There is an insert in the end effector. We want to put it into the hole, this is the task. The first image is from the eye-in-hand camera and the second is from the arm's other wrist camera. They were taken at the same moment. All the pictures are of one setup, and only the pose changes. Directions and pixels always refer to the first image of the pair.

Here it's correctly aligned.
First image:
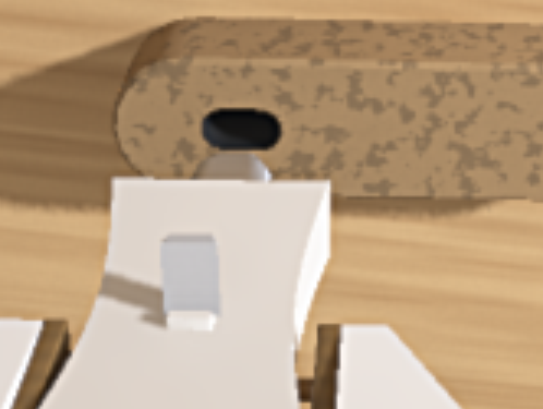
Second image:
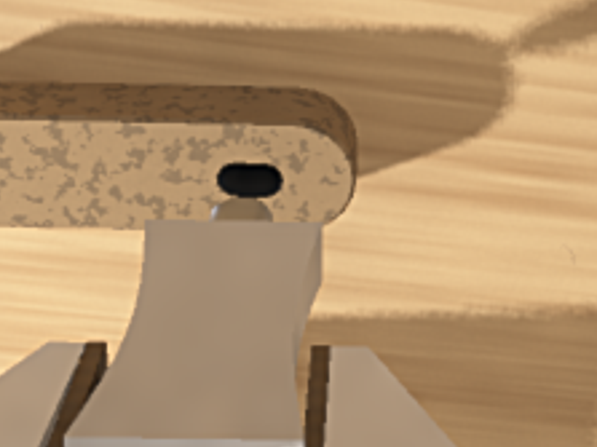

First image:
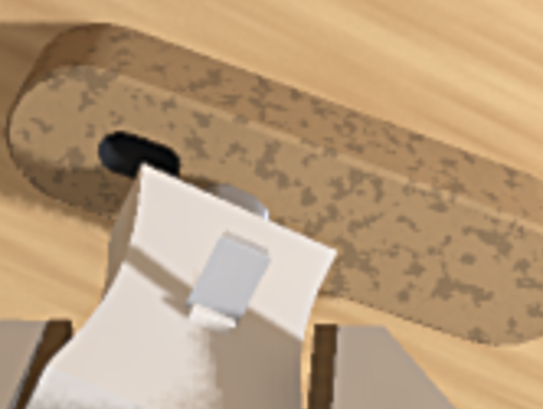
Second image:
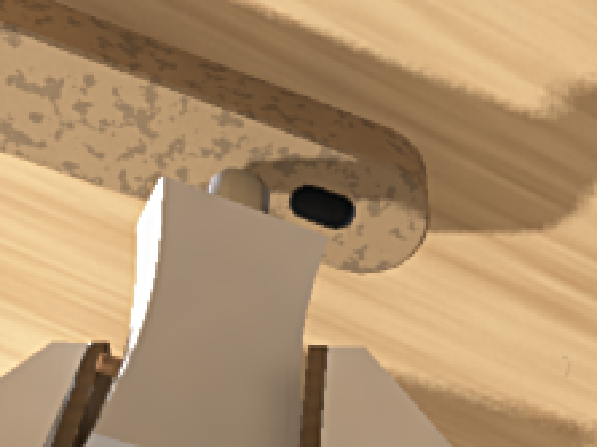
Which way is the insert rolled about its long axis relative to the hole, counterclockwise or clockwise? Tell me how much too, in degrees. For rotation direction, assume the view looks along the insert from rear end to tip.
4 degrees clockwise

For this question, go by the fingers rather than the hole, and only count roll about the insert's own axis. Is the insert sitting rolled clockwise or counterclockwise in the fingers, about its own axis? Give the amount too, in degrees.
25 degrees clockwise

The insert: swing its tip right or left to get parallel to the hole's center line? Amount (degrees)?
2 degrees left

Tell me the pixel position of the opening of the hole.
(139, 158)

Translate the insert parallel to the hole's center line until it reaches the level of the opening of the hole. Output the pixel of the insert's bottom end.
(236, 196)

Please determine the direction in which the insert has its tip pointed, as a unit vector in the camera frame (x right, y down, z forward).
[-0.01, -0.30, 0.95]

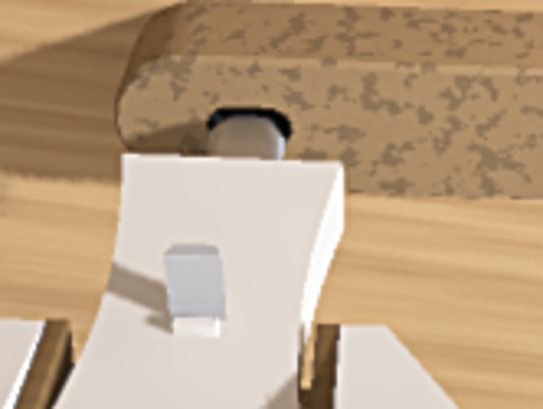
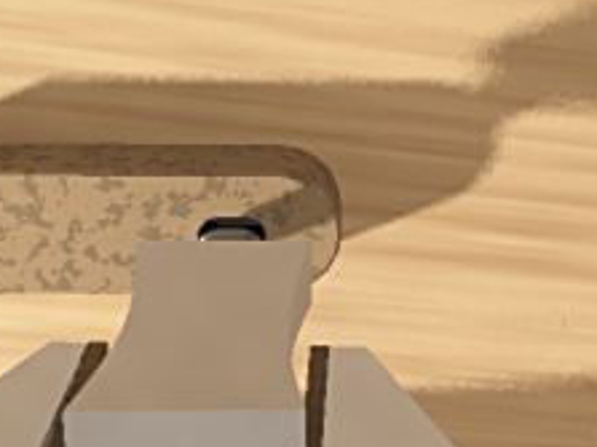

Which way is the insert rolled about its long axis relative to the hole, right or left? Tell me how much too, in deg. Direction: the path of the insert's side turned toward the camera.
0 degrees

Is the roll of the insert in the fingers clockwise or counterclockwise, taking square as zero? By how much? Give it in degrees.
0 degrees

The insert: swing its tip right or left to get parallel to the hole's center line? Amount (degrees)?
0 degrees

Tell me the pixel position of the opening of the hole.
(249, 127)

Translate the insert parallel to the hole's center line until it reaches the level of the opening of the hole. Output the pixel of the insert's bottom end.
(249, 125)

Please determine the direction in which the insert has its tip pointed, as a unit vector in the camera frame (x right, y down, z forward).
[0.03, -0.57, 0.82]

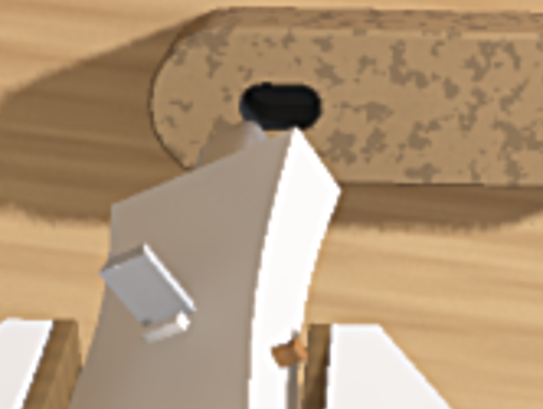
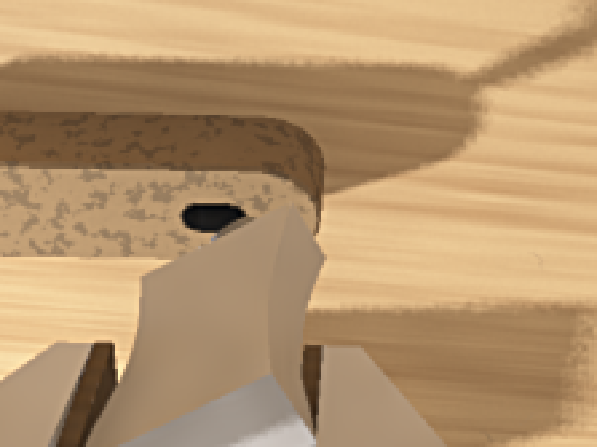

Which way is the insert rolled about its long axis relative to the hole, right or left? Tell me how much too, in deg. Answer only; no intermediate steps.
29 degrees left

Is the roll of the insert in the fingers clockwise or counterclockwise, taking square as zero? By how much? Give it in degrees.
29 degrees counterclockwise

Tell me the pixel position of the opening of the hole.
(280, 107)

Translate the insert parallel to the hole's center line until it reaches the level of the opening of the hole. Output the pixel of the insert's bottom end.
(242, 123)

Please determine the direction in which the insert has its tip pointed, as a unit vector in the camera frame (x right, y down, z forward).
[0.01, -0.53, 0.85]

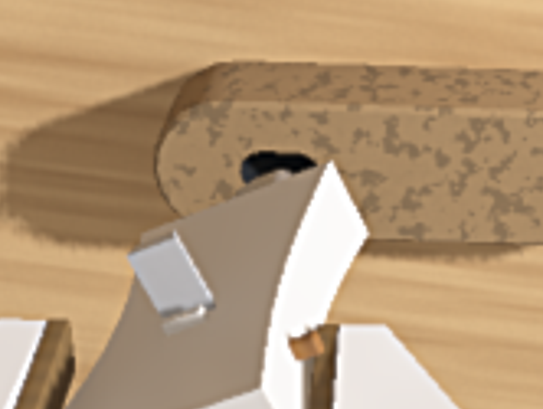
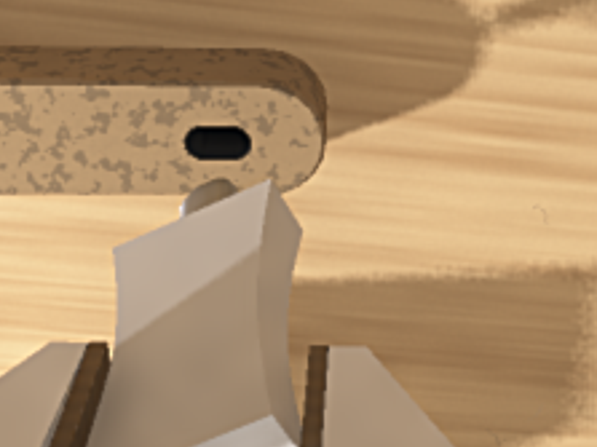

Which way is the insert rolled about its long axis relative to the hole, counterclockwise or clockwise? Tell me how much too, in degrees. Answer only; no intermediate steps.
26 degrees counterclockwise

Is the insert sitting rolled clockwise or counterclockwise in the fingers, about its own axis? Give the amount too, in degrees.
26 degrees counterclockwise

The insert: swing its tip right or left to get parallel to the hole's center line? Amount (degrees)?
4 degrees left

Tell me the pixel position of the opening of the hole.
(279, 172)

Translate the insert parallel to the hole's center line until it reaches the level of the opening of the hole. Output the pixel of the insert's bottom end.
(279, 151)

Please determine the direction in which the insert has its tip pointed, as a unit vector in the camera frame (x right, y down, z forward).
[0.07, -0.35, 0.93]
